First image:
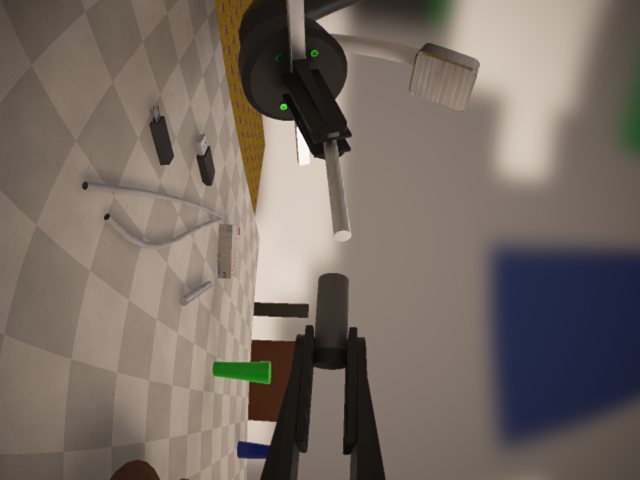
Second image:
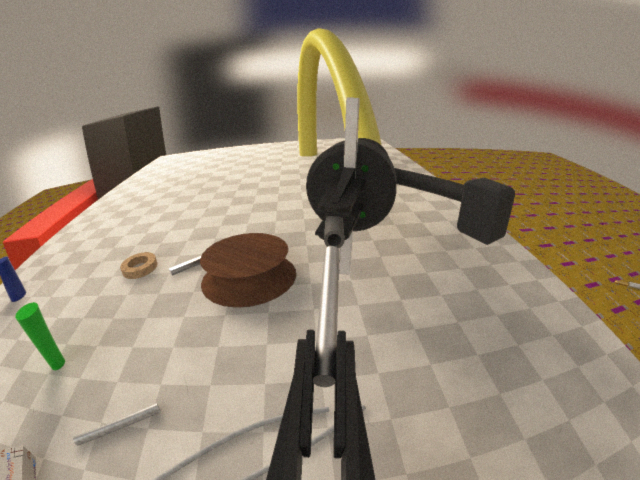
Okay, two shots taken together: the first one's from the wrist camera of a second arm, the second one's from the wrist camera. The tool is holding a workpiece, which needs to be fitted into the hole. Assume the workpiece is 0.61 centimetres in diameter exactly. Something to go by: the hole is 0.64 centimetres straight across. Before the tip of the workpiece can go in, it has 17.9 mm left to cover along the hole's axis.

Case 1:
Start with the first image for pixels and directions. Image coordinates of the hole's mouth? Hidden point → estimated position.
(333, 280)
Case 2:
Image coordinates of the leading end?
(342, 236)
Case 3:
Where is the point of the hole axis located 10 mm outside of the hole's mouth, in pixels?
(334, 253)
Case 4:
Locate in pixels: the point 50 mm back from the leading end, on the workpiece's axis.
(330, 147)
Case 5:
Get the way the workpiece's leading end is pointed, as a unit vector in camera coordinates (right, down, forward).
[0.07, 0.81, -0.59]
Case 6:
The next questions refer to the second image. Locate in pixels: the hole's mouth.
(334, 240)
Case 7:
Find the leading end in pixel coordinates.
(332, 252)
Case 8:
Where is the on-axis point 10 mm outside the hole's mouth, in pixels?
(334, 249)
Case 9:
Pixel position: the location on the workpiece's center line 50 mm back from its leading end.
(326, 344)
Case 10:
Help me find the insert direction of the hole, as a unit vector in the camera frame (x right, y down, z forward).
[0.02, -0.42, 0.91]
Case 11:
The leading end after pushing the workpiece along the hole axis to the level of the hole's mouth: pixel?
(332, 235)
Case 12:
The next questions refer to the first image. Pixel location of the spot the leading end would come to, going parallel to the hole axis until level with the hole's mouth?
(341, 282)
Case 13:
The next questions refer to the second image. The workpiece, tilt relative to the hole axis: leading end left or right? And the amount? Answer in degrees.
right, 2°
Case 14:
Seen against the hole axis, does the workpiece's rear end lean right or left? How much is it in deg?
left, 2°
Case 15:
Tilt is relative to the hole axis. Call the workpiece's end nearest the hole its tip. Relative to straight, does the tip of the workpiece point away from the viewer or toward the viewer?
toward
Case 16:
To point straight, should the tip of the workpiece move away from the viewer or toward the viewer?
away
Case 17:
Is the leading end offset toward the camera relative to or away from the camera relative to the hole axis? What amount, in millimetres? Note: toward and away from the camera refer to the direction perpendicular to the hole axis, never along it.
toward, 2.5 mm
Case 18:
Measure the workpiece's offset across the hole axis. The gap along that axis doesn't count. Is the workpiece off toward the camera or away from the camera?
toward the camera
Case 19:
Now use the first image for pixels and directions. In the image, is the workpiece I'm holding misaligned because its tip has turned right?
Yes
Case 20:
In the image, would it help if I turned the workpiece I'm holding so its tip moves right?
No
